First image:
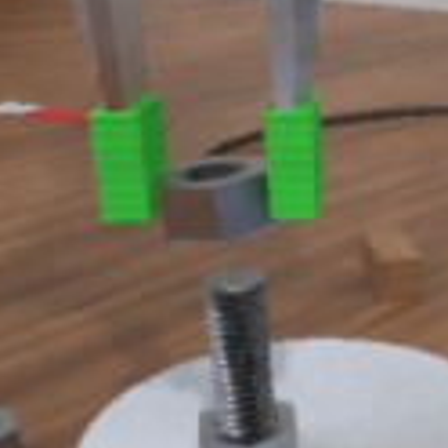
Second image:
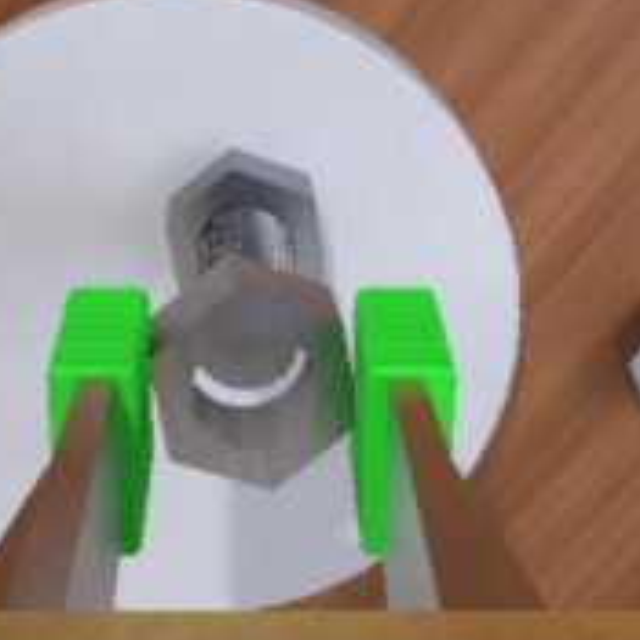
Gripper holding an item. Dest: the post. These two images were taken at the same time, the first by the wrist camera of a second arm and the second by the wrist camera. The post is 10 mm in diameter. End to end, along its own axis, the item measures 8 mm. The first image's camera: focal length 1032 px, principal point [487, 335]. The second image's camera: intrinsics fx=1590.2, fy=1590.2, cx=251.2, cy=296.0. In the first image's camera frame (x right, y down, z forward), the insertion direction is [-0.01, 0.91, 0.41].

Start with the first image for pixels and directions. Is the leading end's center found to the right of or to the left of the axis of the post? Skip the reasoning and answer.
left
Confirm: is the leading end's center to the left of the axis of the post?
yes
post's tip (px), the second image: [245, 344]
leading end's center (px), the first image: [223, 226]
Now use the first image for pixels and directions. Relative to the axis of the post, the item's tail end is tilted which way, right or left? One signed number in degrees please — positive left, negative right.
5
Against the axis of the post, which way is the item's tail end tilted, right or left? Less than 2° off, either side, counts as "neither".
left
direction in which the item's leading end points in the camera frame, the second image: [-0.10, -0.37, 0.92]
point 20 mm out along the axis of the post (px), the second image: [244, 443]
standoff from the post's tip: 10 mm
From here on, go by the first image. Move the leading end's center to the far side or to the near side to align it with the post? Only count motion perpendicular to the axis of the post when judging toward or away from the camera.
far side
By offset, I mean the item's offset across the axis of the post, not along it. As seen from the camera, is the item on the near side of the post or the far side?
near
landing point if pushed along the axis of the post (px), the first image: [229, 286]
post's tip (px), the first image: [233, 277]
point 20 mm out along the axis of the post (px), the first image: [221, 152]
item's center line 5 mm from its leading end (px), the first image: [217, 194]
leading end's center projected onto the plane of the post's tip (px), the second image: [246, 308]
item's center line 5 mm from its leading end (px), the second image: [251, 375]
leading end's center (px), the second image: [245, 351]
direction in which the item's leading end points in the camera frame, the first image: [0.08, 0.91, 0.41]
